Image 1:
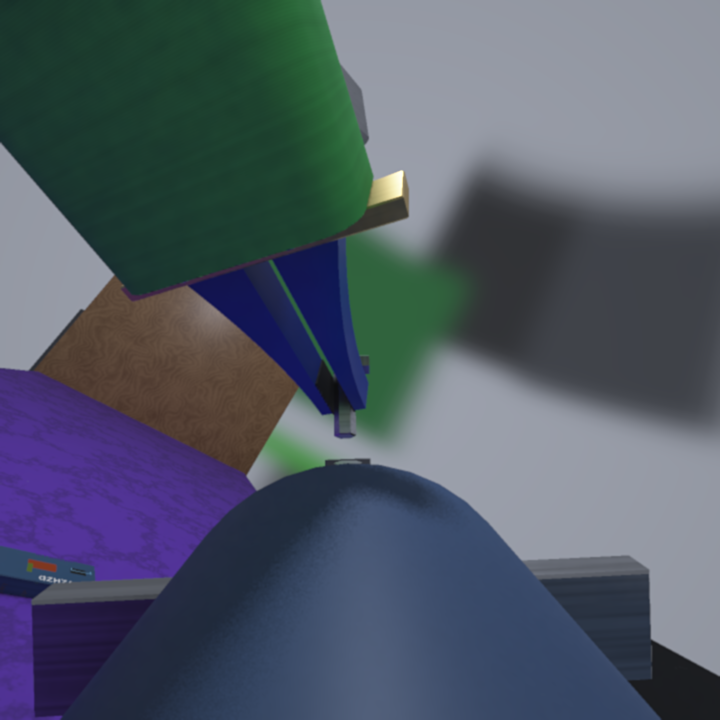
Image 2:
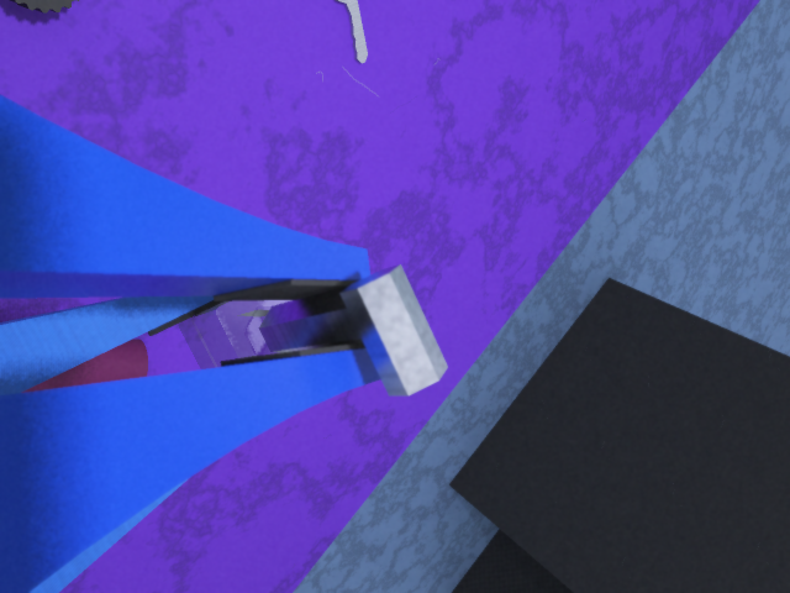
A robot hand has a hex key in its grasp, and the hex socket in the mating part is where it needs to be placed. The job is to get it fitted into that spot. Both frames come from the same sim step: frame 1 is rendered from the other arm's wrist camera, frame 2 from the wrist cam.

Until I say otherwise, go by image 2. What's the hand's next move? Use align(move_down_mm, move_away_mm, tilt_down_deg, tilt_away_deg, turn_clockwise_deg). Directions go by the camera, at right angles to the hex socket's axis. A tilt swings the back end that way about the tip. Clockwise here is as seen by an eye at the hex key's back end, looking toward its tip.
align(0.1, 2.7, 0, 0, 0)
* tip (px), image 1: (345, 436)
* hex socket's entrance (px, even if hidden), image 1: (347, 462)
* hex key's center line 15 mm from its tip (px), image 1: (344, 402)
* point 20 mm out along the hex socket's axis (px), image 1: (346, 415)
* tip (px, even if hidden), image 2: (282, 330)
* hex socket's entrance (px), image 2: (271, 332)
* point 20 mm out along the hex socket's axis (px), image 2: (321, 322)
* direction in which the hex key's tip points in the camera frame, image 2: [-0.57, 0.13, 0.81]
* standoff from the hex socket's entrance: 10.3 mm
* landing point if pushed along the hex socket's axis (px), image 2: (258, 335)
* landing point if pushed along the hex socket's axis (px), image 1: (345, 461)
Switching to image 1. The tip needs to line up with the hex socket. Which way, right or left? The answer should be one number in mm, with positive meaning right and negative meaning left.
0.8
